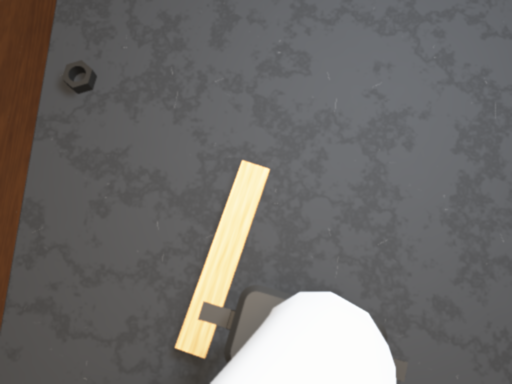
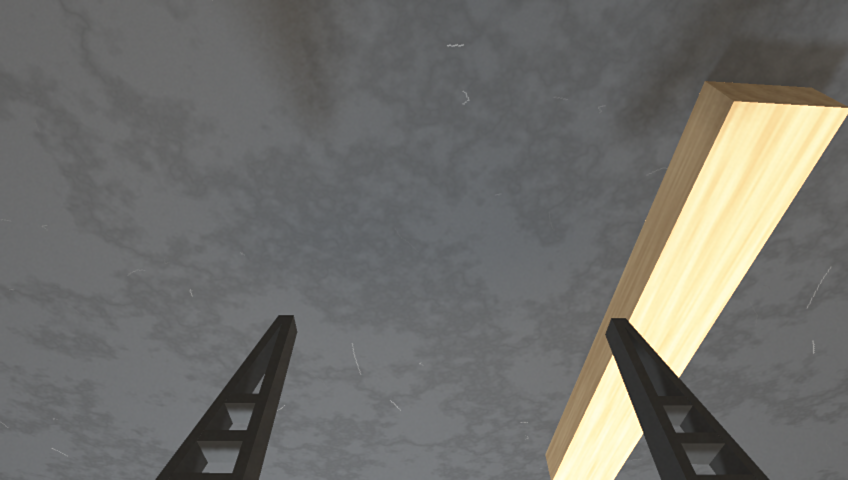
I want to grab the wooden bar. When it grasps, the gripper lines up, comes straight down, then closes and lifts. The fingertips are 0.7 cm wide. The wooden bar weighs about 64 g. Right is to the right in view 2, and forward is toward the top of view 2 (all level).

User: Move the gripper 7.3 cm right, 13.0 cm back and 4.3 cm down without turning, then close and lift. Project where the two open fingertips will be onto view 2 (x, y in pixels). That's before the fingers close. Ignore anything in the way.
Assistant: [499, 434] and [663, 435]

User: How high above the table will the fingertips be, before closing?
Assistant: 0.7 cm

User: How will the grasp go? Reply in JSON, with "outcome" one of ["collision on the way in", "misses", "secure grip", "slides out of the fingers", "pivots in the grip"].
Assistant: {"outcome": "secure grip"}

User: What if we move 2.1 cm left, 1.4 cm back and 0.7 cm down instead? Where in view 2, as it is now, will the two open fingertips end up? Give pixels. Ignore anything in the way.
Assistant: [238, 339] and [520, 341]

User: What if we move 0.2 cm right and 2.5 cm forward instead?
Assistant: [288, 251] and [643, 255]

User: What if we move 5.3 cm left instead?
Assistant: [96, 324] and [411, 327]

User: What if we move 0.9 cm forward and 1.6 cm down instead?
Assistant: [302, 258] and [598, 261]
